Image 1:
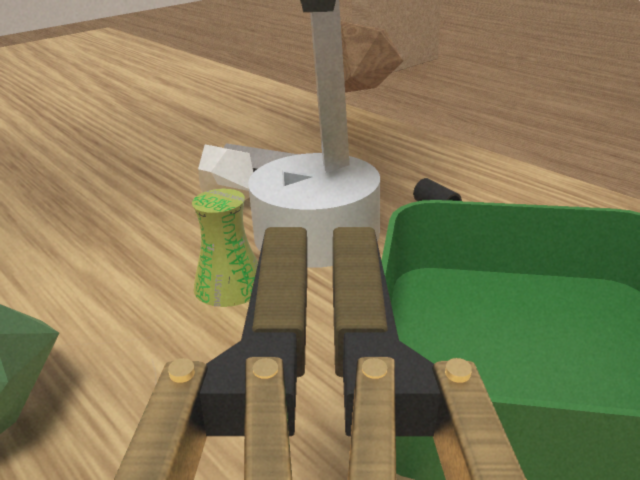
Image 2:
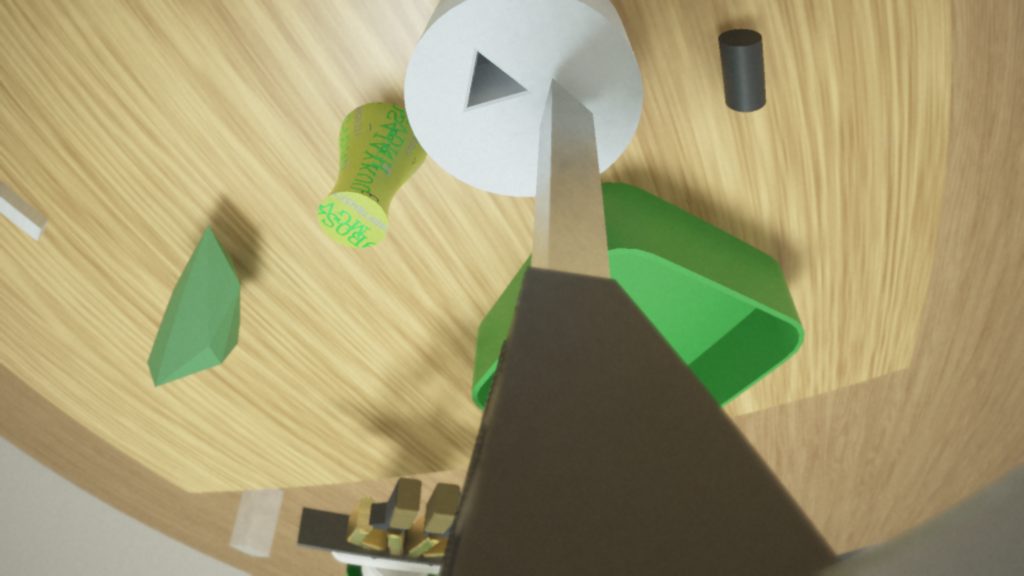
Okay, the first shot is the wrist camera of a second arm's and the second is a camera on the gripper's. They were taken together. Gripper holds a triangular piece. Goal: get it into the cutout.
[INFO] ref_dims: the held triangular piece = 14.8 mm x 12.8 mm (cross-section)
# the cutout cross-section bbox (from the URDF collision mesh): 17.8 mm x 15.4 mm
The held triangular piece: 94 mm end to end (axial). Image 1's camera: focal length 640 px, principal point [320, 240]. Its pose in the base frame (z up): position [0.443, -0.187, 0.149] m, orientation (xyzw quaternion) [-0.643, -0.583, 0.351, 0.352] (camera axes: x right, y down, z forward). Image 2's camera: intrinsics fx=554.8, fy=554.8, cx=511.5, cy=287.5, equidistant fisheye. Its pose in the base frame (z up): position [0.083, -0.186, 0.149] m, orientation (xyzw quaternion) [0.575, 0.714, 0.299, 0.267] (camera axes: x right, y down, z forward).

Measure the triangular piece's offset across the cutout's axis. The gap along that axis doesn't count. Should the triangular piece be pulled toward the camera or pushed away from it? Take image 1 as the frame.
pulled
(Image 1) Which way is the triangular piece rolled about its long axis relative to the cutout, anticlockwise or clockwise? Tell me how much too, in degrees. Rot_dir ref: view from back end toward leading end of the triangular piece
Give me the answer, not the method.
0°
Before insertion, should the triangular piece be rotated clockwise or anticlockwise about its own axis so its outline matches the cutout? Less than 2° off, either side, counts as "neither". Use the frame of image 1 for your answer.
neither
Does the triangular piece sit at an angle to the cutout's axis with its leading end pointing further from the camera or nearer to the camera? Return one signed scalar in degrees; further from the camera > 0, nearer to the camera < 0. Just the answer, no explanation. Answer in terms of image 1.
-2
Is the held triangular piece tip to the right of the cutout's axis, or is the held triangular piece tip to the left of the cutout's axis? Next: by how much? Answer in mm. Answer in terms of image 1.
19.4 mm right
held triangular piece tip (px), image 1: [332, 166]
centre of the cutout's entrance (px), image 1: [294, 177]
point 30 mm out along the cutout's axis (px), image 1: [290, 119]
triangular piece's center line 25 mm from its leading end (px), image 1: [328, 118]
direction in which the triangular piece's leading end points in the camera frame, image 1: [0.08, 0.88, 0.47]
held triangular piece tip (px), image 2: [561, 106]
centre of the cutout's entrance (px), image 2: [490, 84]
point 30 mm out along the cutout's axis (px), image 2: [480, 143]
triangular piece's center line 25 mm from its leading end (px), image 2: [562, 153]
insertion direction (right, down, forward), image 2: [0.04, -0.73, 0.68]
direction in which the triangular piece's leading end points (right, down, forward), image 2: [0.07, -0.70, 0.71]
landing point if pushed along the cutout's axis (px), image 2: [561, 99]
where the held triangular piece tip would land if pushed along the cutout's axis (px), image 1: [332, 174]
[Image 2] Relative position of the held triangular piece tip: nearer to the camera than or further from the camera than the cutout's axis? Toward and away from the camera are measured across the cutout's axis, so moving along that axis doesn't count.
further
